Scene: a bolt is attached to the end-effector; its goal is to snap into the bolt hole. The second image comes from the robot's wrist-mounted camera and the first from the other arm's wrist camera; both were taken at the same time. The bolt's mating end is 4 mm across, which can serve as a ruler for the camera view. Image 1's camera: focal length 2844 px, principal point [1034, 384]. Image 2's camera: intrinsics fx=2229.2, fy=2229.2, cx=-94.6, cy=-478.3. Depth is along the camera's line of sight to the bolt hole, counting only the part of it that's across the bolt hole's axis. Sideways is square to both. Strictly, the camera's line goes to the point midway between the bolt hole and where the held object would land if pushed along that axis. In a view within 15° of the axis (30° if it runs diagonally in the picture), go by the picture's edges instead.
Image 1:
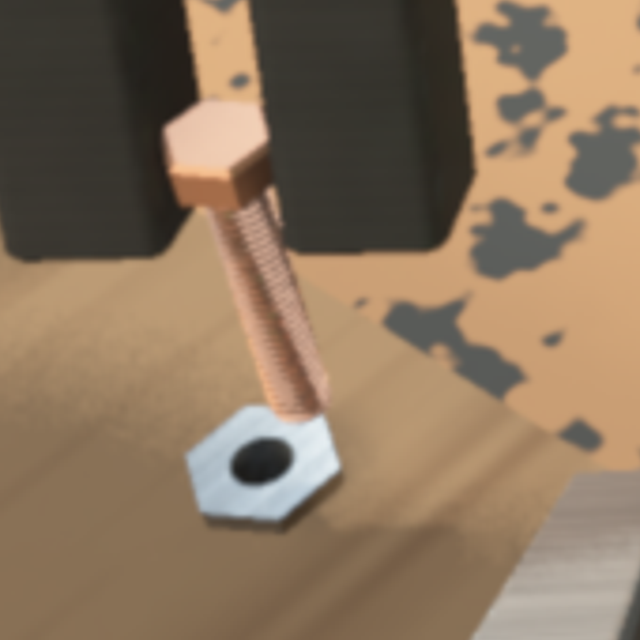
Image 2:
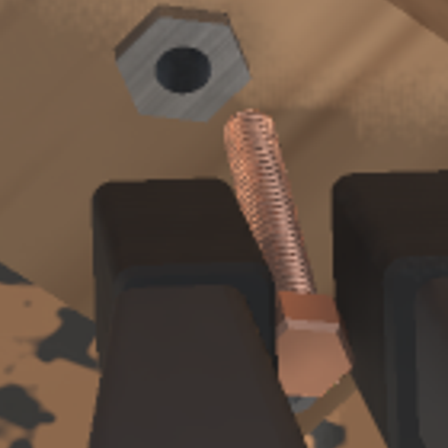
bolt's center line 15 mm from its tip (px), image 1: [250, 240]
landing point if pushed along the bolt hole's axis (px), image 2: [239, 77]
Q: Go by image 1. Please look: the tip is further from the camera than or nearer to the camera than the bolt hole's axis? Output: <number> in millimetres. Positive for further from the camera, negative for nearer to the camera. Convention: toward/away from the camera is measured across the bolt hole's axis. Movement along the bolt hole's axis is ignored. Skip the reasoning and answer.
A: -2.4
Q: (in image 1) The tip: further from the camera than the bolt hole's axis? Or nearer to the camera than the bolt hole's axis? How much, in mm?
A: 2.4 mm nearer
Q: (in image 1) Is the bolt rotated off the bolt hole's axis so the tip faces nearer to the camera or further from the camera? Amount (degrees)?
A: 1 degree further
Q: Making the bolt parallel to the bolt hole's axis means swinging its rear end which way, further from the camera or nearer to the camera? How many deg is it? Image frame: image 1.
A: 1 degree further
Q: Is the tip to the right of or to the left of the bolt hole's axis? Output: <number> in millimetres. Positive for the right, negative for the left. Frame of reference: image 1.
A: 3.7
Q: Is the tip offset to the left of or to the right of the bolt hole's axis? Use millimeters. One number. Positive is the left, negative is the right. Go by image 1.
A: -3.7
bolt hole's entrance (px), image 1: [262, 461]
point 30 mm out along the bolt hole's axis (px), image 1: [132, 133]
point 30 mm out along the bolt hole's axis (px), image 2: [223, 350]
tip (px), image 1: [301, 402]
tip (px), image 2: [248, 130]
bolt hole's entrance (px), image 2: [183, 70]
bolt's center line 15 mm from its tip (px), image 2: [281, 268]
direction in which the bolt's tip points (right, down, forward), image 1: [0.01, 0.66, 0.75]
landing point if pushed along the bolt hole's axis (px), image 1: [325, 466]
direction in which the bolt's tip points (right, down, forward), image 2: [-0.01, -0.38, 0.92]
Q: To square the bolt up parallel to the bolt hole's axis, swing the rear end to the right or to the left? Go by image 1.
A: left
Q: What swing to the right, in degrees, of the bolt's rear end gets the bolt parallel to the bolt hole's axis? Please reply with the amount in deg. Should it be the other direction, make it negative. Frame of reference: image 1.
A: -2
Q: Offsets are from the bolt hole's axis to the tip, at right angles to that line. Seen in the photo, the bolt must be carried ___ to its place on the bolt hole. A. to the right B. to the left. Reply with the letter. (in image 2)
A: B
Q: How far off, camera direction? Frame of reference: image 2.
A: 1.4 mm too far from the camera.
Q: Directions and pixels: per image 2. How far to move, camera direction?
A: 1.4 mm toward the camera.
